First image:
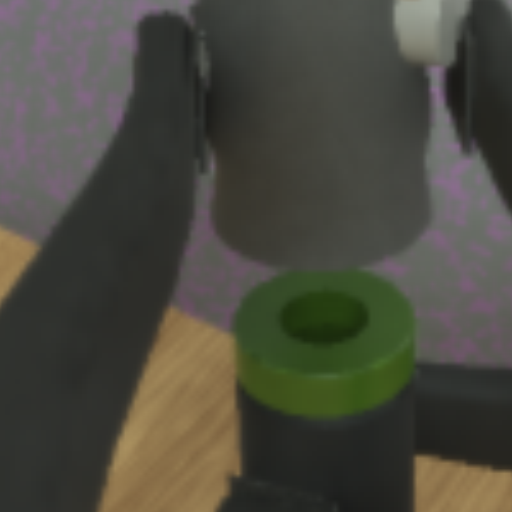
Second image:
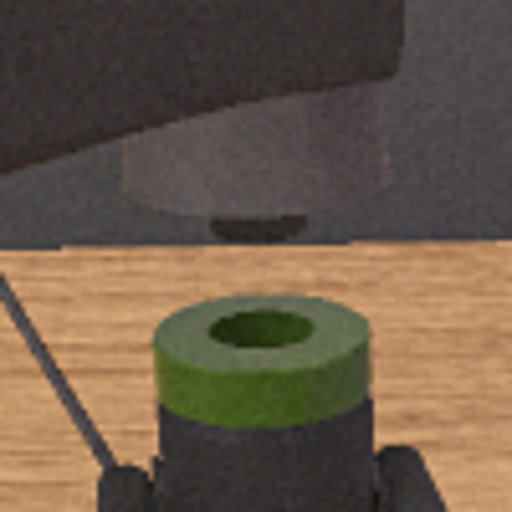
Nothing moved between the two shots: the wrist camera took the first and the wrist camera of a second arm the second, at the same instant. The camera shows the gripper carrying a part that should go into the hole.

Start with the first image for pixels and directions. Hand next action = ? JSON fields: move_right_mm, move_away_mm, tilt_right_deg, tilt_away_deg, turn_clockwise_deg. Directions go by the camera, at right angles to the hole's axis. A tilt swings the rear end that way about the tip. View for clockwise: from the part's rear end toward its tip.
{"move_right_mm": 0.0, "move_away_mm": 0.0, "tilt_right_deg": 0, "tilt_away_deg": 0, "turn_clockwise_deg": 0}
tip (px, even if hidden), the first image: (322, 244)
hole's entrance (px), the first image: (324, 317)
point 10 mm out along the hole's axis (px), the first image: (322, 256)
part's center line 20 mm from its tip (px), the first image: (318, 113)
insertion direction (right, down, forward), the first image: [0.02, 0.91, 0.42]
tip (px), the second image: (258, 229)
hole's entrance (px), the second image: (261, 329)
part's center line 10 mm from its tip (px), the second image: (255, 140)
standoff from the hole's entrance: 11.9 mm
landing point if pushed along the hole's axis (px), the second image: (261, 329)
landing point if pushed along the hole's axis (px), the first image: (324, 317)
